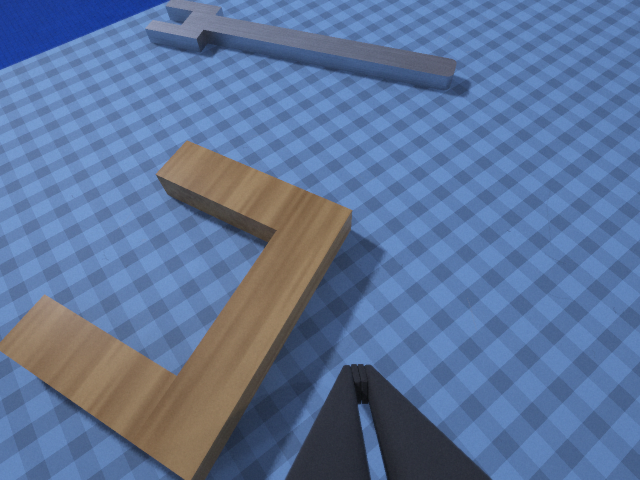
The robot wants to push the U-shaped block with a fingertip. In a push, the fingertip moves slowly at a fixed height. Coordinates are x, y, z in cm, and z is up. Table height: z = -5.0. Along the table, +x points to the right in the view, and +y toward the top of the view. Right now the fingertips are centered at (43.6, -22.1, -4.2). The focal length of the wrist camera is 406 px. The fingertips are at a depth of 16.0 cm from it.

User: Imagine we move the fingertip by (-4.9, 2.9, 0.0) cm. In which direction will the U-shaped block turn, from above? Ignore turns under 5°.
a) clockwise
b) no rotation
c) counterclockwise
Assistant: b

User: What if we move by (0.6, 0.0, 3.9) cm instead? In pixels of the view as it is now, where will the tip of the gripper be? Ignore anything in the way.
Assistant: (382, 347)

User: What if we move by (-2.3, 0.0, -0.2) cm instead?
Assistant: (300, 375)

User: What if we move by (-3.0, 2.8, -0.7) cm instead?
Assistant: (286, 313)
